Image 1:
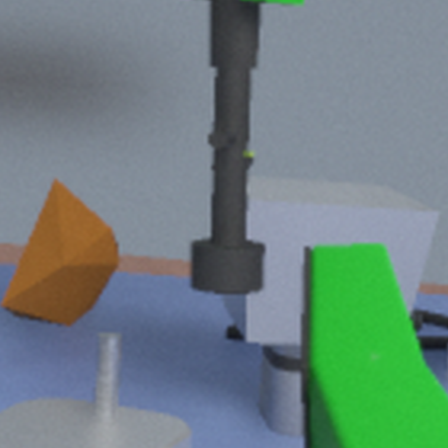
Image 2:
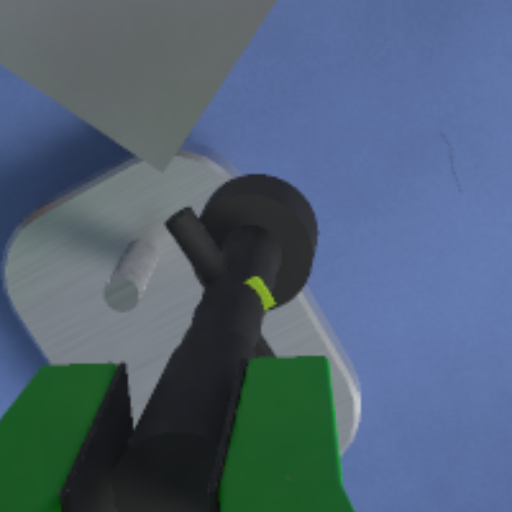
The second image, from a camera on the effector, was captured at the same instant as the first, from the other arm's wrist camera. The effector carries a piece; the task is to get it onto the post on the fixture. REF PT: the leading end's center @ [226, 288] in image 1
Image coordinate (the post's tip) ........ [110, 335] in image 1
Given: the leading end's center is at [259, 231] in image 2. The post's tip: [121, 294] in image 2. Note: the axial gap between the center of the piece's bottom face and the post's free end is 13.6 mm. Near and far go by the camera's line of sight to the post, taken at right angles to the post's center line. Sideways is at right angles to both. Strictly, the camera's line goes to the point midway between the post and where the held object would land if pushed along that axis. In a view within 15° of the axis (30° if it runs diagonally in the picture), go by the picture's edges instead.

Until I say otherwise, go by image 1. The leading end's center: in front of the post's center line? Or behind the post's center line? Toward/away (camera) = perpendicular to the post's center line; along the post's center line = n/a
in front
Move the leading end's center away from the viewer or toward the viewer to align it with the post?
away
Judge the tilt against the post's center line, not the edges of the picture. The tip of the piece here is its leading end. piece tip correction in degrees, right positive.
-2.4
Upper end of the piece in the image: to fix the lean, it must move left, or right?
right
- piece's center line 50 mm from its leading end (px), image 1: [234, 47]
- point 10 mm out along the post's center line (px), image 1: [112, 290]
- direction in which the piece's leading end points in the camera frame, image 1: [-0.04, 0.98, 0.20]
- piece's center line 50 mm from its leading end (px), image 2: [206, 382]
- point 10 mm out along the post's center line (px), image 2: [109, 317]
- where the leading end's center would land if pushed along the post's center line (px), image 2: [266, 204]
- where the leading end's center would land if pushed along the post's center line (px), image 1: [222, 350]
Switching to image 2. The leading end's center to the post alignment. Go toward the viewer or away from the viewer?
away
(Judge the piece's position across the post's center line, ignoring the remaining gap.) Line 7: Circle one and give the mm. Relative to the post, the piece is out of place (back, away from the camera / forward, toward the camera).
Forward, toward the camera, 21.0 mm
